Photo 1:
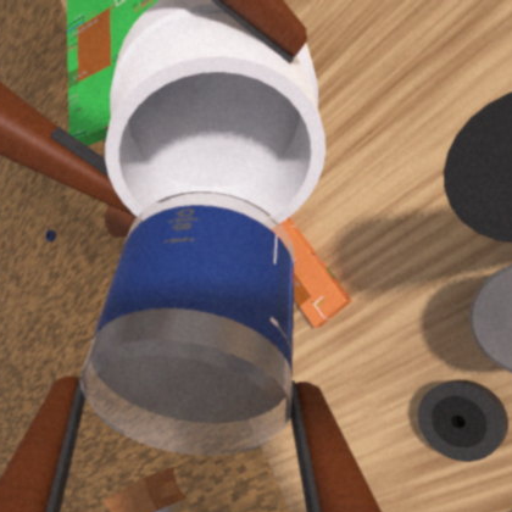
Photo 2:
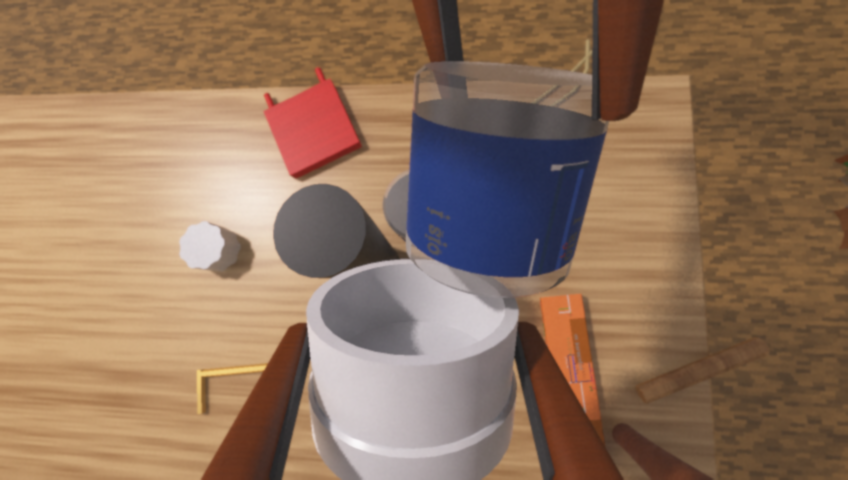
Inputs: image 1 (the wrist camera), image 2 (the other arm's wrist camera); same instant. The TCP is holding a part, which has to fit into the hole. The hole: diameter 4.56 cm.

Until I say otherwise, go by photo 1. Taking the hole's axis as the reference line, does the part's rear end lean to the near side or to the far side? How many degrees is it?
near side, 1°
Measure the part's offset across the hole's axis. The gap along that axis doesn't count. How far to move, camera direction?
23.0 mm toward the camera.
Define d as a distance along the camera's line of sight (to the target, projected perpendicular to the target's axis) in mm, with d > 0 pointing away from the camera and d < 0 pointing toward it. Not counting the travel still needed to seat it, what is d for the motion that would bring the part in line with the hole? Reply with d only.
-23.0
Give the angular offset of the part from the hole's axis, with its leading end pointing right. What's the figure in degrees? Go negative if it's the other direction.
7
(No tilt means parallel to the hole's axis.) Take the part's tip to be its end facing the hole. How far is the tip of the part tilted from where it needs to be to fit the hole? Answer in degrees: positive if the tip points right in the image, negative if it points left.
+7°
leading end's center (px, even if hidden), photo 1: (210, 253)
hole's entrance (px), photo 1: (214, 164)
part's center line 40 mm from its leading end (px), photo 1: (186, 384)
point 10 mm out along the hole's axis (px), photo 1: (214, 190)
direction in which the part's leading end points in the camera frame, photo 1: [0.15, -0.74, 0.65]
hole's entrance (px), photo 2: (413, 300)
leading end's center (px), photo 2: (485, 255)
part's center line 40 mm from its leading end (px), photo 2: (509, 103)
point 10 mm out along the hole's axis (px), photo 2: (413, 263)
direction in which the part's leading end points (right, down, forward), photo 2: [-0.06, 0.88, 0.46]
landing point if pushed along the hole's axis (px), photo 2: (484, 279)
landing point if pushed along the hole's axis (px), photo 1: (209, 234)
